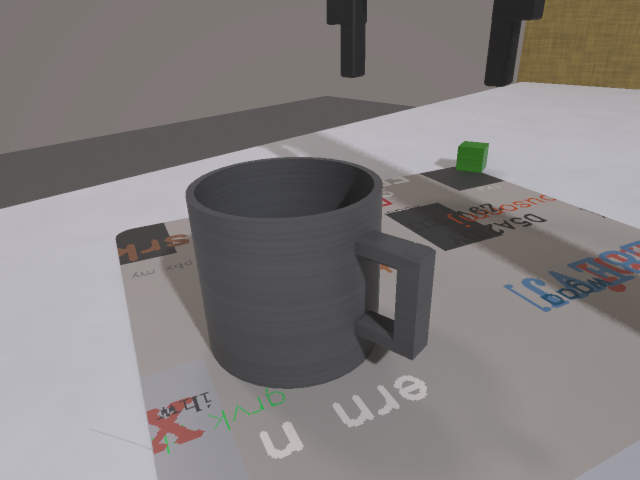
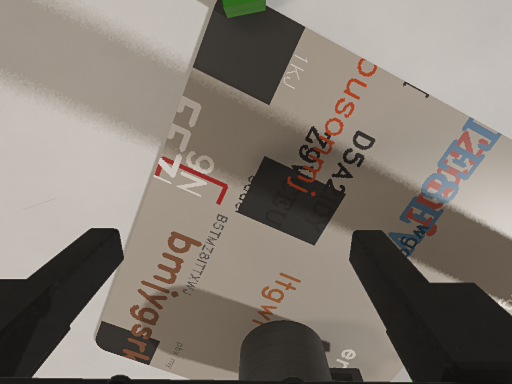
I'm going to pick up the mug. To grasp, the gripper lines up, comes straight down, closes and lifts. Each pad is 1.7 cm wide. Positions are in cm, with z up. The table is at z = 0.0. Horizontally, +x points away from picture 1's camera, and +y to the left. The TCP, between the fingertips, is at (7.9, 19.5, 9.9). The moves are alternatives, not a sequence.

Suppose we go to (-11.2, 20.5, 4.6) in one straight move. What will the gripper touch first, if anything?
The mug

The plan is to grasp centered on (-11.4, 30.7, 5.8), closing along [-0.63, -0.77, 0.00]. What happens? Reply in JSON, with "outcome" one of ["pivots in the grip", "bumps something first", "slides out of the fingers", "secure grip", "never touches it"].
{"outcome": "slides out of the fingers"}

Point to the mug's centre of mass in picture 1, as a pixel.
(299, 277)
